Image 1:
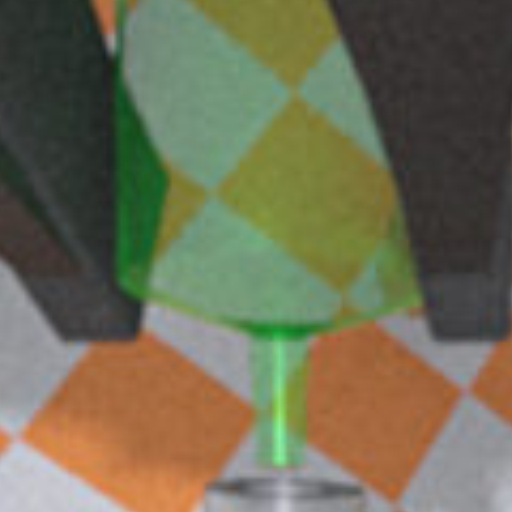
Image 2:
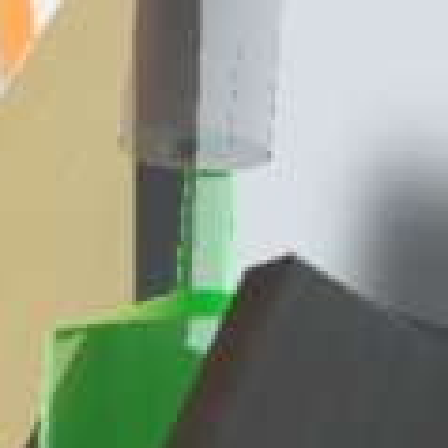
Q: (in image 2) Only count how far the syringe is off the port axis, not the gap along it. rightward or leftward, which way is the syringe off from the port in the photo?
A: rightward
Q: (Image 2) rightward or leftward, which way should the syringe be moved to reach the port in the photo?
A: leftward
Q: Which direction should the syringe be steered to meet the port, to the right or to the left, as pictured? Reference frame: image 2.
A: It should be steered to the left.
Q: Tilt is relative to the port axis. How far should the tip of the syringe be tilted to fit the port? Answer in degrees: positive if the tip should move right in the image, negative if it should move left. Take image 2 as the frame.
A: +3°
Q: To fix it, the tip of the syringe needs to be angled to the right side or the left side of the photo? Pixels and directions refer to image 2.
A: It needs to be angled to the right side.
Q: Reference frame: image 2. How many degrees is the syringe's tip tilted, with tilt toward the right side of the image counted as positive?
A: -3°
